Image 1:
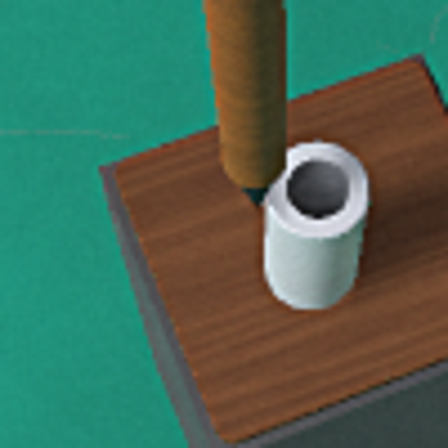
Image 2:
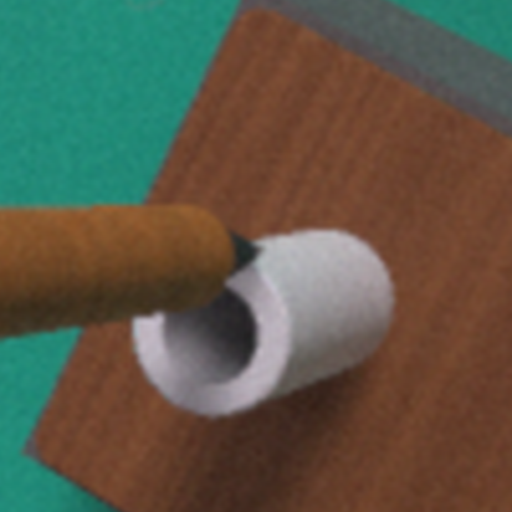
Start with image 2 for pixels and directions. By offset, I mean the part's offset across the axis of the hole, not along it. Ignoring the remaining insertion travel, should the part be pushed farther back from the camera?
Yes.
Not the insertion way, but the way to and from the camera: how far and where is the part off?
8 mm too close to the camera
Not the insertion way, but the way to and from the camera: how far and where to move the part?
8 mm farther from the camera
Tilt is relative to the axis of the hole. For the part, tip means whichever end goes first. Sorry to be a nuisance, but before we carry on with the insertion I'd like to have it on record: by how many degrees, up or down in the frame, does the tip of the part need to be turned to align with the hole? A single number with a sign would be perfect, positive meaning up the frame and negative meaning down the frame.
+2°
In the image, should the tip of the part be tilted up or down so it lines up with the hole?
up
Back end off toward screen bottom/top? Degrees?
Toward screen top, 2°
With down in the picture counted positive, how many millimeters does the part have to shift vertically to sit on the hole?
7 mm
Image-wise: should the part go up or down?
Down
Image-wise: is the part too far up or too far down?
Too far up
